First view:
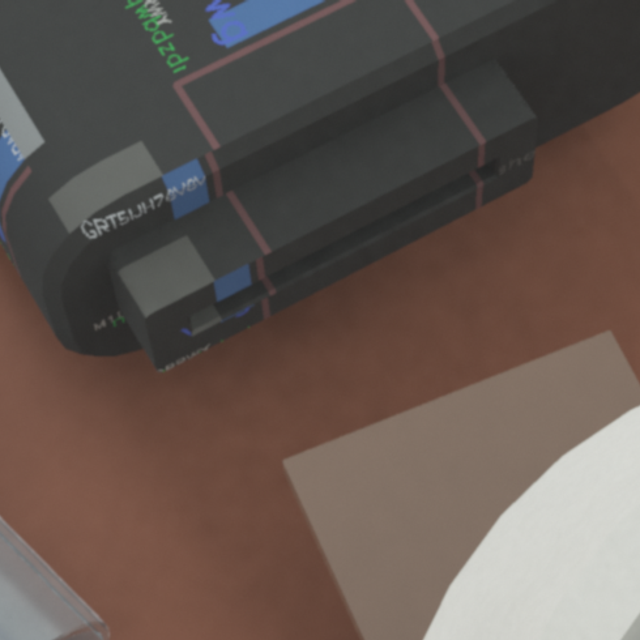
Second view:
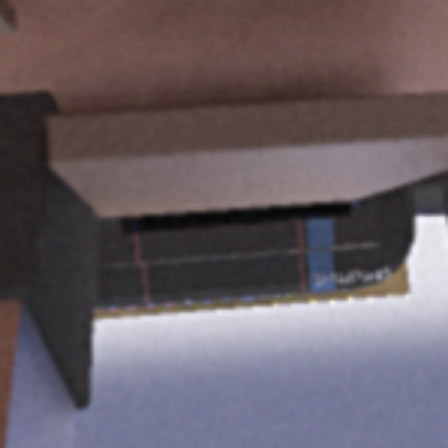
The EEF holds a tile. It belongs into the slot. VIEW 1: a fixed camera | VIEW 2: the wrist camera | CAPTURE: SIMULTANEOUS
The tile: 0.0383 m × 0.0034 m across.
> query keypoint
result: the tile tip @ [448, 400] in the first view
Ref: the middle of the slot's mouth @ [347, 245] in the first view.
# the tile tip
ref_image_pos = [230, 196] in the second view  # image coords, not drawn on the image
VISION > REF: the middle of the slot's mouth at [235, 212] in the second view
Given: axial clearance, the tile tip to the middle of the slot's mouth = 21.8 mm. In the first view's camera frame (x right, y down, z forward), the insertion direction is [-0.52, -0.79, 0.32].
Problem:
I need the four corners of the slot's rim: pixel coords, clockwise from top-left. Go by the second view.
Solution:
[122, 210], [348, 191], [350, 214], [123, 233]
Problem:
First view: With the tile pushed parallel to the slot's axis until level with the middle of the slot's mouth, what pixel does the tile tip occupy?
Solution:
[346, 246]
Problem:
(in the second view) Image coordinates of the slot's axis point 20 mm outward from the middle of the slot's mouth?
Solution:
[230, 199]
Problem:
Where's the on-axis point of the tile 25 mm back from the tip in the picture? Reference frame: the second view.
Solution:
[246, 182]
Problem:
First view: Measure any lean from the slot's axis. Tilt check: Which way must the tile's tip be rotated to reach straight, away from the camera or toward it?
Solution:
The tip must be rotated 5° toward the camera.
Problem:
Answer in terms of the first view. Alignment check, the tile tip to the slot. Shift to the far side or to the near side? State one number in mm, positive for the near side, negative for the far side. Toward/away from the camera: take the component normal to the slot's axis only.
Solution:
+0.2
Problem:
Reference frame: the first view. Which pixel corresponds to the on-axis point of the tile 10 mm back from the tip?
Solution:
[486, 477]
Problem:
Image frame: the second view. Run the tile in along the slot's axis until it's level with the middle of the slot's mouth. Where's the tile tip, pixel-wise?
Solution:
[236, 211]
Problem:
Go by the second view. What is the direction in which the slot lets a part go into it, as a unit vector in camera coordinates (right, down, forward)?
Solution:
[0.04, 0.21, 0.98]
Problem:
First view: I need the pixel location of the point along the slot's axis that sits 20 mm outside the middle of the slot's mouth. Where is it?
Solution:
[440, 386]
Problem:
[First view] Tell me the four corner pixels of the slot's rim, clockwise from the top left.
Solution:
[190, 317], [497, 159], [496, 177], [194, 333]
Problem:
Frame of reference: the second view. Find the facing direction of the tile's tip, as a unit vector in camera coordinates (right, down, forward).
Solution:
[-0.08, 0.16, 0.98]
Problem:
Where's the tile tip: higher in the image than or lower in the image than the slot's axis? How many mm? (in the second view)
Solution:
0.2 mm higher
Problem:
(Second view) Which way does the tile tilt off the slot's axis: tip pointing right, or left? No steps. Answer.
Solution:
left
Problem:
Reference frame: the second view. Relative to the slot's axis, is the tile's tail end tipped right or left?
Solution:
right
